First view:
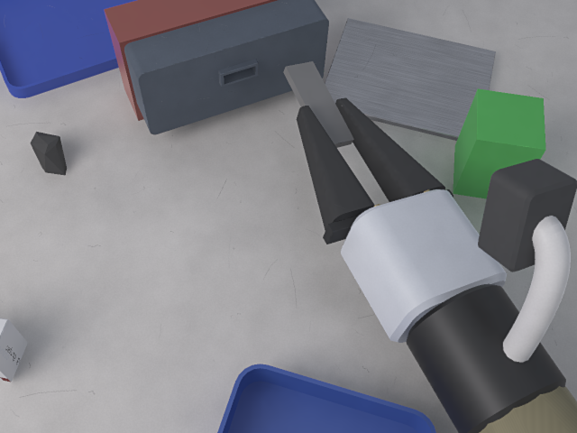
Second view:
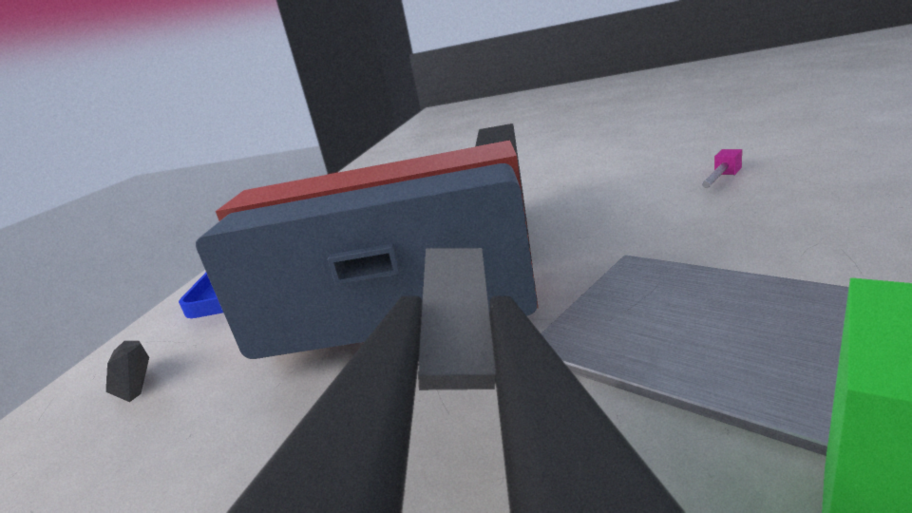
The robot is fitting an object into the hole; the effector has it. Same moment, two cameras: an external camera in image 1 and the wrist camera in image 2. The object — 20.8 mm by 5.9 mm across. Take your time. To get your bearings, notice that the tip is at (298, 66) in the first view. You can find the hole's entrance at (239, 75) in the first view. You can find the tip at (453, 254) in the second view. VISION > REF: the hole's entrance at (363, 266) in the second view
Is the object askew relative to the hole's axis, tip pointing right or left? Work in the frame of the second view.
Left
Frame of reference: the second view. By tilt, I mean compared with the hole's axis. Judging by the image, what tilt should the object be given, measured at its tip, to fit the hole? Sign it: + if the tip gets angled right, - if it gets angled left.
3°
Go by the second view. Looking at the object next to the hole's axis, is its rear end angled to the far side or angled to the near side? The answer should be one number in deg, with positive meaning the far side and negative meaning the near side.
8
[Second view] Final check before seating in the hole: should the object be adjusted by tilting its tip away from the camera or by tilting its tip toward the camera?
It should be adjusted by tilting its tip 8° away from the camera.
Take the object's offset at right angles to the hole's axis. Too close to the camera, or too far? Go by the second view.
Too close.
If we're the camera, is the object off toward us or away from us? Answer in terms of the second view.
toward us
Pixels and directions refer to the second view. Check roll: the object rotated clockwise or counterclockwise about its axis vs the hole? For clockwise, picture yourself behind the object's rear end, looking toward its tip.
Clockwise
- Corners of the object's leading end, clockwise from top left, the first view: (285, 66), (312, 61), (310, 66), (283, 71)
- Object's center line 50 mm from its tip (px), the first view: (329, 127)
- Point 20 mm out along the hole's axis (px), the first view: (251, 96)
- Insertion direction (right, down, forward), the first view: [-0.42, -0.78, 0.47]
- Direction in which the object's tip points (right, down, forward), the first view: [-0.40, -0.85, 0.33]
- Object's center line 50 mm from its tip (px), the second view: (456, 346)
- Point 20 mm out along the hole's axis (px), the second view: (354, 289)
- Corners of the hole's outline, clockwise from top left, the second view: (333, 262), (388, 252), (393, 270), (338, 279)
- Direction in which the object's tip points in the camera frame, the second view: [-0.02, -0.54, 0.84]
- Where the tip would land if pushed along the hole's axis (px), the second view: (454, 244)
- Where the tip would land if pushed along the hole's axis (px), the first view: (291, 56)
